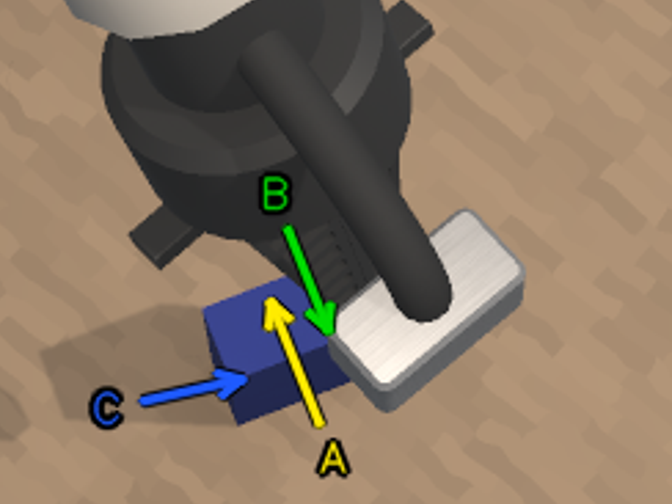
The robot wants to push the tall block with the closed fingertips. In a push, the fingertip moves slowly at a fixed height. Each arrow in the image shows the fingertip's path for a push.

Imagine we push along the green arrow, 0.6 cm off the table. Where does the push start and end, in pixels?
From (287, 229) to (328, 329)

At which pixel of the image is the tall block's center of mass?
(282, 347)

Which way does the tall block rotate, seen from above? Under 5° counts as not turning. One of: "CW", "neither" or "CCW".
CW
